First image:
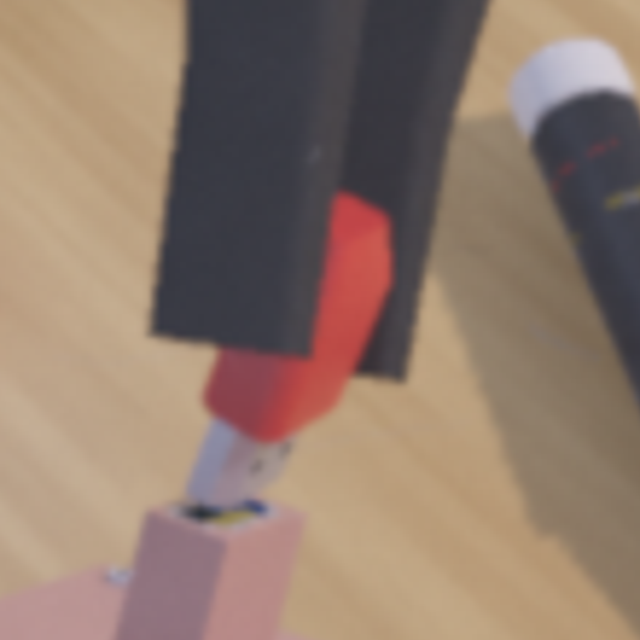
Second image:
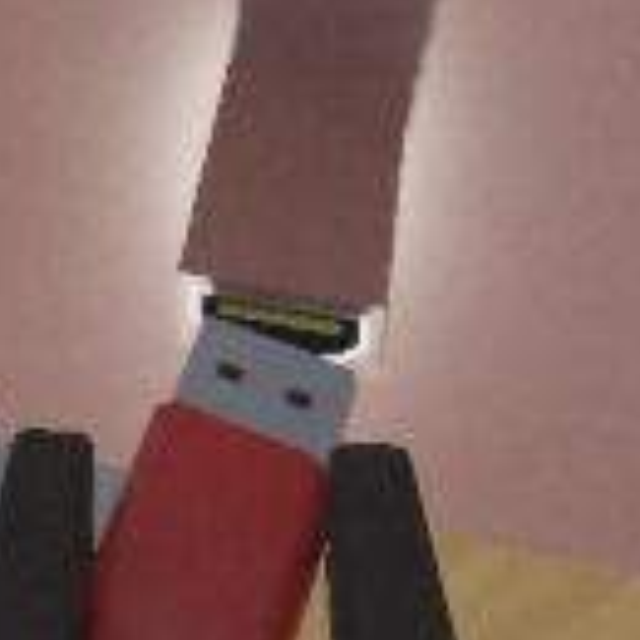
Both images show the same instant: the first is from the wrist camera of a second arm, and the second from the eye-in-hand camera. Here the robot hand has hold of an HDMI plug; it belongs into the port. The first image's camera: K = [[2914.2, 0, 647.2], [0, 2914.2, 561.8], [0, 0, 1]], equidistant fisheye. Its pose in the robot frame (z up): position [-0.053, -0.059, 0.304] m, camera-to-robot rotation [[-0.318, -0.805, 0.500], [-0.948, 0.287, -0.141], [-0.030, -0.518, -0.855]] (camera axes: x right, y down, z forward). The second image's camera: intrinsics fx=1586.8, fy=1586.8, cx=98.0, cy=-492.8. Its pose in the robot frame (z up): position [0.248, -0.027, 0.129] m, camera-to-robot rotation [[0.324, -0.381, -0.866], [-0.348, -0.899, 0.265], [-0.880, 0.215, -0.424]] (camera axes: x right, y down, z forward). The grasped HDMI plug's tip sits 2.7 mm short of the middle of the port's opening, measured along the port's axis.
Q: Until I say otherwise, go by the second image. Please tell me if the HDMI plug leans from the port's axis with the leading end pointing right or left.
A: right
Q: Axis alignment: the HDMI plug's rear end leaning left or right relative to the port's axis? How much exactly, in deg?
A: left, 10°
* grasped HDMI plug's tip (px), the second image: (281, 353)
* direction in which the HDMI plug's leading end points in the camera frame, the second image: [0.41, -0.53, 0.74]
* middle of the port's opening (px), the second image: (278, 326)
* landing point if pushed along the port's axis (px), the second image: (286, 327)
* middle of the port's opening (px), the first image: (228, 511)
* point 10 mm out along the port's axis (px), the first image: (253, 412)
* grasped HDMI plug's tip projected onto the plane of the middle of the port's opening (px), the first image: (230, 510)
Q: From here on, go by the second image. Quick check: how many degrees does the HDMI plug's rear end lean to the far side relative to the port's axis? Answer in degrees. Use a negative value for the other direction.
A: 13
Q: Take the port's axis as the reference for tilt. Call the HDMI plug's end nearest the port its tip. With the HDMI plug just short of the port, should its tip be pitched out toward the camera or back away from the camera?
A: Back away from the camera
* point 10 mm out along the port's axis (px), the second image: (261, 426)
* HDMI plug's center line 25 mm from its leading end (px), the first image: (325, 261)
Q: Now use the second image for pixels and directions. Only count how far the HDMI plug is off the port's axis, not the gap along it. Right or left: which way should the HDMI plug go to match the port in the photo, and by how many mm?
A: Left, 1 mm
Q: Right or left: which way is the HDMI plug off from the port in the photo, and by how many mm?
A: Right, 1 mm
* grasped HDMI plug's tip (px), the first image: (237, 483)
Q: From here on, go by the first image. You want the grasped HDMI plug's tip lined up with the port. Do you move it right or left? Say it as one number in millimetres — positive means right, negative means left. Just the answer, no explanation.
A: 0
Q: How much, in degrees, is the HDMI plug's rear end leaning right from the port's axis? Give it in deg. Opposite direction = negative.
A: 6
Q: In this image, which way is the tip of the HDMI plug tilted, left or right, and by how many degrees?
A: Left, 6 degrees
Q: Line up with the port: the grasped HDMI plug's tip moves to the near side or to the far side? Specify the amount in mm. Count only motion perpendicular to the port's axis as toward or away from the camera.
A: near side, 1 mm
